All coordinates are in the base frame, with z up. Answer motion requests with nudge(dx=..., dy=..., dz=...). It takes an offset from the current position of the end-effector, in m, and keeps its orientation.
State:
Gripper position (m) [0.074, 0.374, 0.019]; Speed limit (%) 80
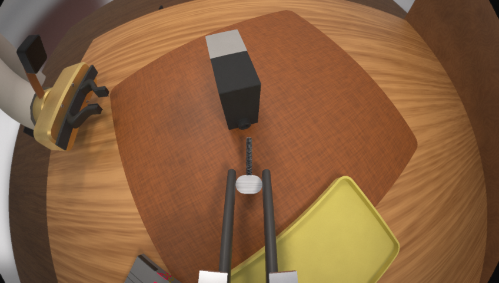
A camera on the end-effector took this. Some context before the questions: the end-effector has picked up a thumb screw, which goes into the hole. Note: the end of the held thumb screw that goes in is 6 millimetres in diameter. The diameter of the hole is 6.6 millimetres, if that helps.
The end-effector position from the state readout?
[0.074, 0.374, 0.019]
